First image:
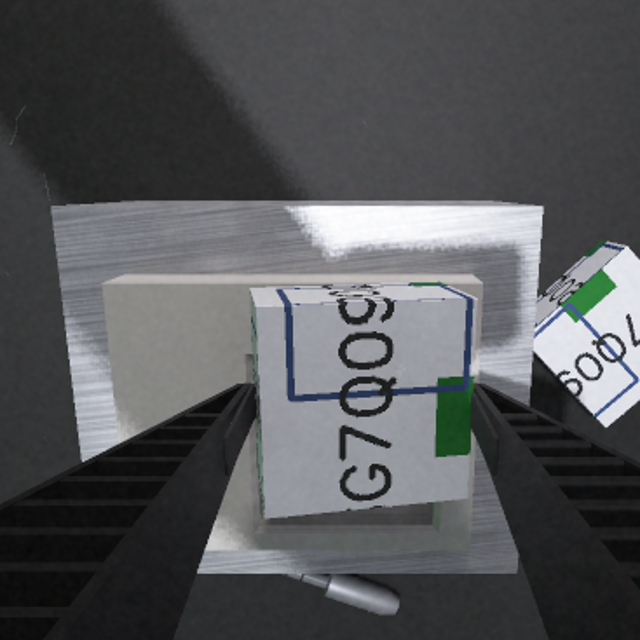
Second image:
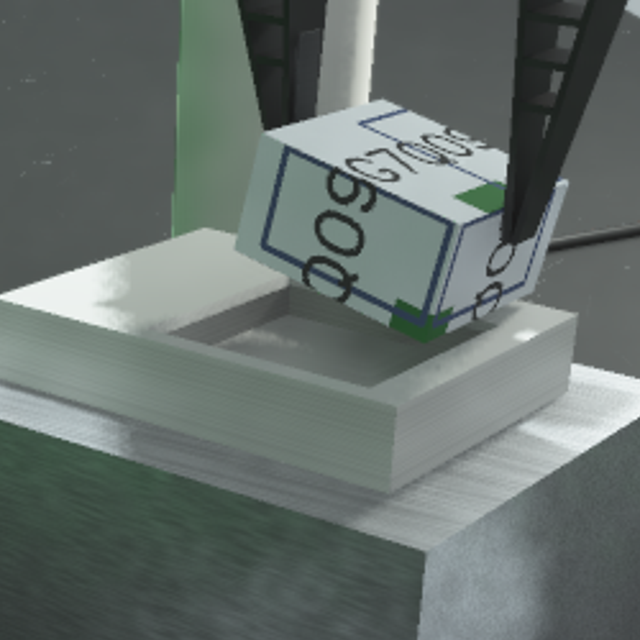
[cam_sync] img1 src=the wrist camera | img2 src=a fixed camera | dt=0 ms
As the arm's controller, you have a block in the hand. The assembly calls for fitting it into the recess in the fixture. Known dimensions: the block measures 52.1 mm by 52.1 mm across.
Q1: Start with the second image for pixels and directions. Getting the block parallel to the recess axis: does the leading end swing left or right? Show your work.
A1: Leading end at (386, 271)
20 mm back along its center line: (409, 191)
If it were straight, that would be at (393, 186)
The difference has a component of 15.7 px right
At about 4.41 px/mm, that's 15.7 / 4.41 = 3.6 mm
Its back end leans asin(3.6 / 20) = 10° that way, so its leading end points left
=> right

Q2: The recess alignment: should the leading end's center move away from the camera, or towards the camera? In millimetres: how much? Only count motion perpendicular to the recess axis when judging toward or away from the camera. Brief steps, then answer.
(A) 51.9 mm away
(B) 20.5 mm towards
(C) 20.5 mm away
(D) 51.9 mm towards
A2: The second image: leading end at (386, 271), recess at (325, 326)
The first image: leading end at (347, 377), recess at (346, 447)
Let g be the gap along the axis, d the offset away from the second image's camera, and s the offset to the right in the second image
s ≈ 12.7 mm
In the second image it looks 13.5 mm out along the axis: 0.95 g + 0.3 d = 13.5
In the first image it looks -19.3 mm out along the axis: 0.38 g - 0.77 d - 0.51 s = -19.3
Solving: g = 7.7 mm, d = 20.5 mm
=> B

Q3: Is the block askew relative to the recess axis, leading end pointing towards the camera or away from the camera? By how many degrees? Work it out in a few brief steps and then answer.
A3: If it were straight, the block would be seen about 74° from end-on
It's seen about 68° from end-on
Its back end leans 74 - 68 = 6° towards the camera, so its leading end points away from the camera
=> 6 degrees away

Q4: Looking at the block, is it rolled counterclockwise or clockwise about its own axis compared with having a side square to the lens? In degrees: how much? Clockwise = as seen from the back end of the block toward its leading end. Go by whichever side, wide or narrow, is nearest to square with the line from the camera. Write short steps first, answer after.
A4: Across its leading end, its midline runs from (295, 228) to (480, 317)
Square to the camera, that would run from (278, 241) to (494, 301)
So it's rolled about 26° clockwise
=> 26 degrees clockwise

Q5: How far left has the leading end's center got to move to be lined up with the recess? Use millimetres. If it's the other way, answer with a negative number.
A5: 12.7

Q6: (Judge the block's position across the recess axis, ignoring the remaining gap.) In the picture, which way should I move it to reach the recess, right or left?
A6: left

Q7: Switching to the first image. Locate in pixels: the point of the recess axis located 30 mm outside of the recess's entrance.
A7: (343, 491)

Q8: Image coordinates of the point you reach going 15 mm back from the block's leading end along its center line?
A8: (358, 393)

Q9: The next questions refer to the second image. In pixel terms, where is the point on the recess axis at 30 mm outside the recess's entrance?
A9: (335, 194)

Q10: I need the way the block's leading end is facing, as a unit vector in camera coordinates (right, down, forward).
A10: [-0.22, 0.82, 0.53]

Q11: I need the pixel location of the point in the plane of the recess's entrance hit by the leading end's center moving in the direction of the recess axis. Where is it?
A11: (383, 304)

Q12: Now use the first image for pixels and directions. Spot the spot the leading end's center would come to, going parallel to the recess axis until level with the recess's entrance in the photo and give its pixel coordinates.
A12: (348, 370)
